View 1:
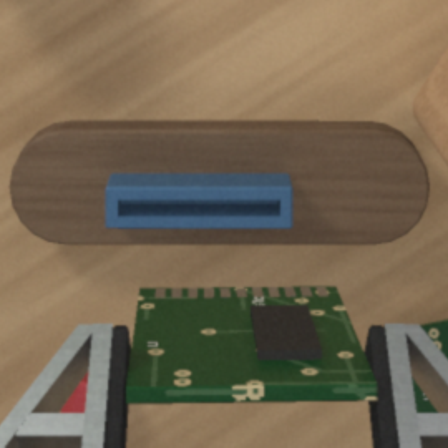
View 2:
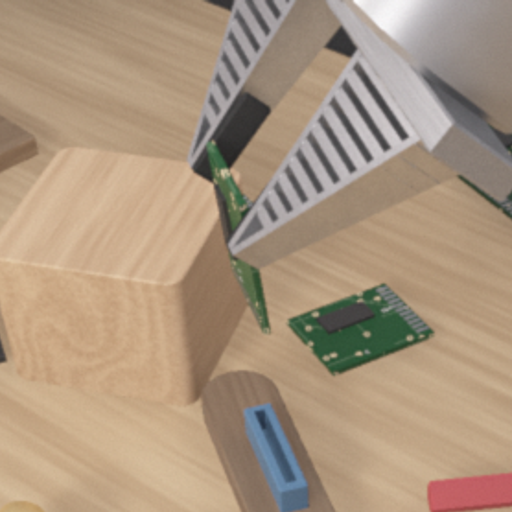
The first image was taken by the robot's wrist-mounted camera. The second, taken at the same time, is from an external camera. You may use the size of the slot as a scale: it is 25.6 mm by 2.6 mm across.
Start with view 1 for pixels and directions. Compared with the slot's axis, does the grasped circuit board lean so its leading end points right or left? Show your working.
Leading end at [238, 293]
30 mm back along its center line: [252, 394]
If it were straight, that would be at [243, 422]
The difference has a component of 8.9 px right
At about 10.23 px/mm, that's 8.9 / 10.23 = 0.9 mm
Its rear end leans asin(0.9 / 30) = 2° that way, so its leading end points left
=> left
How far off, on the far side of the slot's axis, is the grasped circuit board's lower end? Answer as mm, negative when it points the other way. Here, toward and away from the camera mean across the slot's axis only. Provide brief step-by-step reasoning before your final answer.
View 1: leading end at [238, 293], slot at [199, 208]
View 2: leading end at [251, 302], slot at [274, 445]
Let g be the gap along the axis, d the offset away from view 1's camera, and s the offset to the right in view 1
s ≈ 5.6 mm
In view 1 it looks 9.7 mm out along the axis: 0.32 g + 0.95 d - 0.05 s = 9.7
In view 2 it looks 29.7 mm out along the axis: 0.75 g + 0.15 d + 0.64 s = 29.7
Solving: g = 35.1 mm, d = -1.3 mm
=> -1.3
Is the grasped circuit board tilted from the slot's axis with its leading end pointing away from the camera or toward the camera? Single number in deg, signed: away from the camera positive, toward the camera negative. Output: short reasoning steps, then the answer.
If it were straight, the grasped circuit board would be seen about 23° from end-on
It's seen about 18° from end-on
Its rear end leans 23 - 18 = 5° toward the camera, so its leading end points away from the camera
=> 5
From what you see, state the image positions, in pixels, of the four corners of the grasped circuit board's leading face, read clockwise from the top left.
[139, 287], [335, 285], [336, 298], [139, 301]
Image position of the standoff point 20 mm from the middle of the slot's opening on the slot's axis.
[196, 257]
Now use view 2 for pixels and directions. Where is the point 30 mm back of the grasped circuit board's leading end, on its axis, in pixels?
[226, 172]
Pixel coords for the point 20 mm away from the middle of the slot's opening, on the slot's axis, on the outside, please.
[269, 374]
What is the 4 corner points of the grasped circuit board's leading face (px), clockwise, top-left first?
[232, 271], [239, 269], [271, 334], [264, 336]
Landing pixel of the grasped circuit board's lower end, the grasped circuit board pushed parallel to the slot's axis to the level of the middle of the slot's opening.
[262, 431]
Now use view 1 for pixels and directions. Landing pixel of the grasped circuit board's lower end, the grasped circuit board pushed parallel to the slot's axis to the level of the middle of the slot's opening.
[234, 199]
